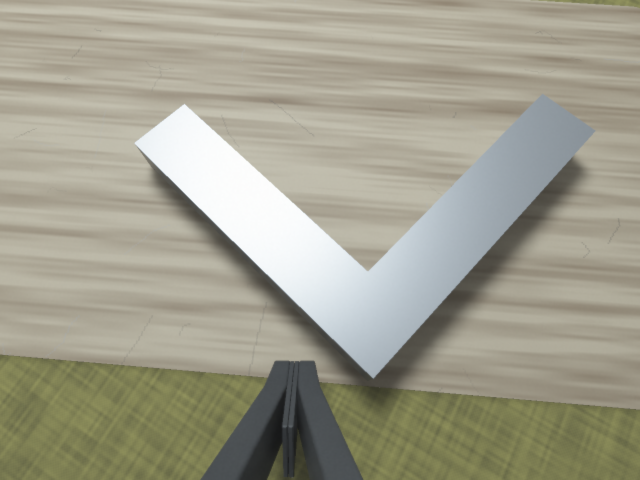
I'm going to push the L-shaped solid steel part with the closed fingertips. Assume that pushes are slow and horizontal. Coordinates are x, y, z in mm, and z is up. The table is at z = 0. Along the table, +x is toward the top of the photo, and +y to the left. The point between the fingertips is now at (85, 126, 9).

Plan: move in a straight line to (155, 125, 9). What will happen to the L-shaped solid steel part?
It slides, and turns clockwise by about 20° (seen from above).

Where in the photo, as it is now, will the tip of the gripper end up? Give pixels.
(300, 218)

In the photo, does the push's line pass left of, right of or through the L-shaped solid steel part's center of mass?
Left of it
